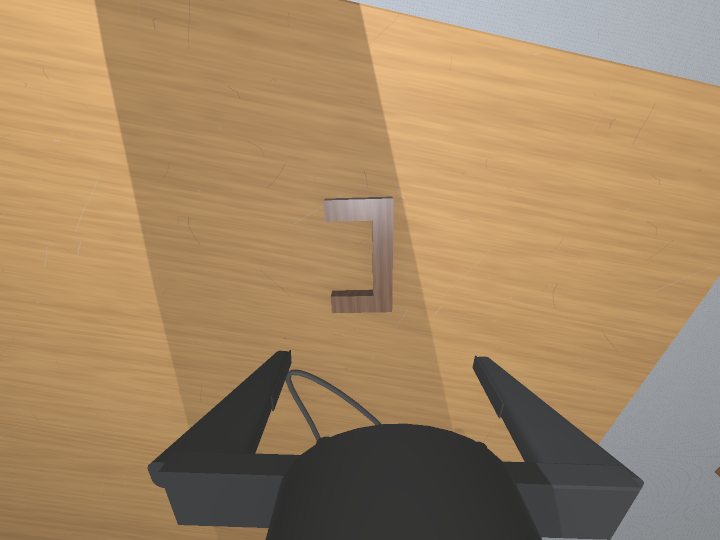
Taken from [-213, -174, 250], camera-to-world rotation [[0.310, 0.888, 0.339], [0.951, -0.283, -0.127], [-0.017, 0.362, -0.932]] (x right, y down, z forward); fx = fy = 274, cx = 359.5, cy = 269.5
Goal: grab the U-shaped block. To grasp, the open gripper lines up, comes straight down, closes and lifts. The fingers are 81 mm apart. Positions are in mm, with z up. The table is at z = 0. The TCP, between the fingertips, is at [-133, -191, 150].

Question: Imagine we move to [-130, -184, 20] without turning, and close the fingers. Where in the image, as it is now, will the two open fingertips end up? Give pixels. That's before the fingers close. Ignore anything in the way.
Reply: [336, 261] and [427, 263]

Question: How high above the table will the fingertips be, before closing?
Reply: 20 mm

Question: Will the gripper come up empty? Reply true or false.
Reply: true

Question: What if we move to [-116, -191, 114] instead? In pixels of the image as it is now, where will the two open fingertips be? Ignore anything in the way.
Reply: [318, 338] and [455, 342]

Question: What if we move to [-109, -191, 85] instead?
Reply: [328, 321] and [444, 324]
